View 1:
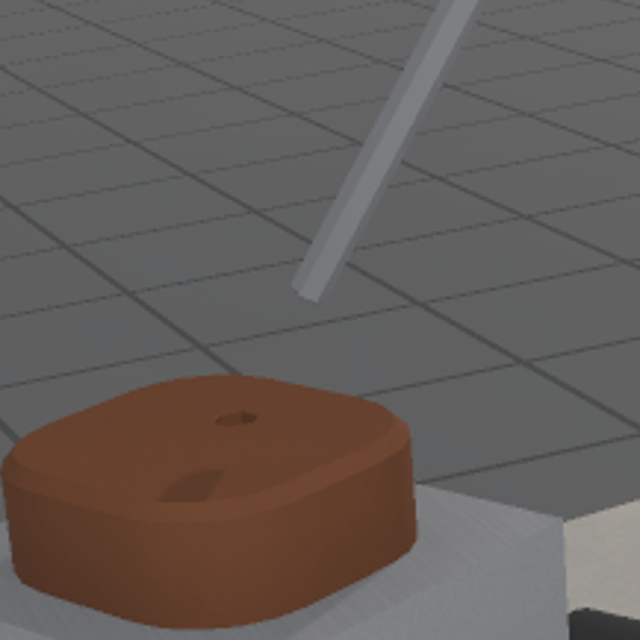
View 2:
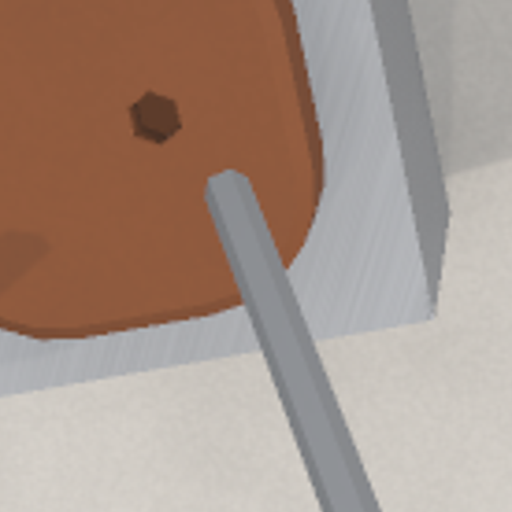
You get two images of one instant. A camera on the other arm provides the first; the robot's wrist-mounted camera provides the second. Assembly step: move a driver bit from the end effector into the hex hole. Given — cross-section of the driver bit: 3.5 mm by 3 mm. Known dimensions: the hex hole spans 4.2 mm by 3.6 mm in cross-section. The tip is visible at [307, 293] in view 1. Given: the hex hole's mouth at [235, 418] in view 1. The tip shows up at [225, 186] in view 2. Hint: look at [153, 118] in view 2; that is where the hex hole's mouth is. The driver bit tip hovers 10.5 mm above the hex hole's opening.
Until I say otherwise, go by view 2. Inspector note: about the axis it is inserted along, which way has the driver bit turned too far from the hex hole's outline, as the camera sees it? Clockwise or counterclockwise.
clockwise
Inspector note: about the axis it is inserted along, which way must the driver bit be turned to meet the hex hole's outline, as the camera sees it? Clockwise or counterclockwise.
counterclockwise
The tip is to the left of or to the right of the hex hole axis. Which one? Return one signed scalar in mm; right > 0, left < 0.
6.8
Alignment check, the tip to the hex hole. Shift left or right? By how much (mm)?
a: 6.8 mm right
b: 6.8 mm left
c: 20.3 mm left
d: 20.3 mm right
b
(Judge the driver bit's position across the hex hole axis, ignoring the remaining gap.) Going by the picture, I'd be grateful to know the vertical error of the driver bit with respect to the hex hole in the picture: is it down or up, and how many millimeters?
Down, 3.1 mm
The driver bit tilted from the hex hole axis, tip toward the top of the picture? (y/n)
Yes
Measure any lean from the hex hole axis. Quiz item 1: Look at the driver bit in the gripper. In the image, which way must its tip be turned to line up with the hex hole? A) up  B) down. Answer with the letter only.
B
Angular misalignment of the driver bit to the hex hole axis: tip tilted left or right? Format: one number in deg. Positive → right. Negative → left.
-19
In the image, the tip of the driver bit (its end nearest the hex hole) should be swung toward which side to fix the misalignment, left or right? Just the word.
right
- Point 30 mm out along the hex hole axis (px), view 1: [202, 87]
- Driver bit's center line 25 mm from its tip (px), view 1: [437, 48]
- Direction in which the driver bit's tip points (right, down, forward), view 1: [-0.41, 0.78, 0.48]
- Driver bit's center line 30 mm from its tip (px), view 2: [331, 460]
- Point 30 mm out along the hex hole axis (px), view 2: [80, 201]
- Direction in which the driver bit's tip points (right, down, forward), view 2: [-0.32, -0.61, 0.73]
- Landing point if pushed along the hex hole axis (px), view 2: [243, 158]
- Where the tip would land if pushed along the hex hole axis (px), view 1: [317, 405]
